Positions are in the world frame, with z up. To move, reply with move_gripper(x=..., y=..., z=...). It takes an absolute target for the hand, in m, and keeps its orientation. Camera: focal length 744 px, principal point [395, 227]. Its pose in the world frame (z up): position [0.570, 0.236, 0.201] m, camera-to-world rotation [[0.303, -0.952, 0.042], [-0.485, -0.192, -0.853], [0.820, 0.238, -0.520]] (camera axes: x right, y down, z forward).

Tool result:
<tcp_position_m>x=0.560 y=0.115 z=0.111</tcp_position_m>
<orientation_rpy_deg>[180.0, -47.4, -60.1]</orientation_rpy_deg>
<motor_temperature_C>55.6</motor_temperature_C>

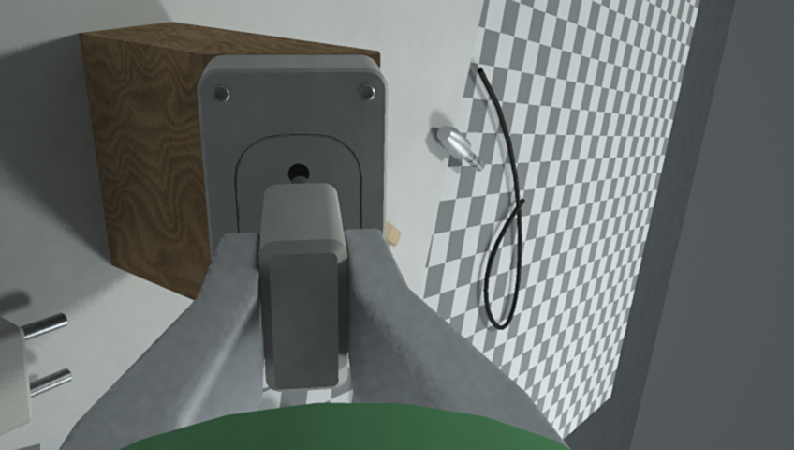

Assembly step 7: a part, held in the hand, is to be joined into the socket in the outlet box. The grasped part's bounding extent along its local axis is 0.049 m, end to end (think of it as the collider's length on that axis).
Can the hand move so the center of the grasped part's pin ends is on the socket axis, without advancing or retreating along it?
move_gripper(x=0.560, y=0.115, z=0.111)
